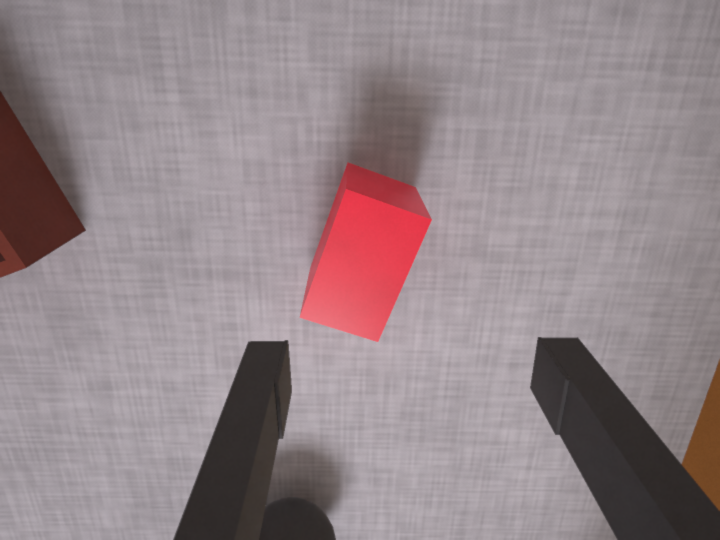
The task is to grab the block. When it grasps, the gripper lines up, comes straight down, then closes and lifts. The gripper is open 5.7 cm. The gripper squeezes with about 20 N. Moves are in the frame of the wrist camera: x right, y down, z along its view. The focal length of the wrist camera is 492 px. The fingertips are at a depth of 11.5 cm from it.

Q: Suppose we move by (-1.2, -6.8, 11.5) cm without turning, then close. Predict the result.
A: It slips out as the fingers close.

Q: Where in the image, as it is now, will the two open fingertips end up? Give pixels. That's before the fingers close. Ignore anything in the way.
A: (299, 171) and (421, 170)

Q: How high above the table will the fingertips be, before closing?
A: 2.4 cm

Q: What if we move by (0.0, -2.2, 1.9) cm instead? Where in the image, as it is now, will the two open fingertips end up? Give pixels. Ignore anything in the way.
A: (300, 270) and (508, 268)

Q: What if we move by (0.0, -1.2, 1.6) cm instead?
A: (298, 309) and (512, 306)
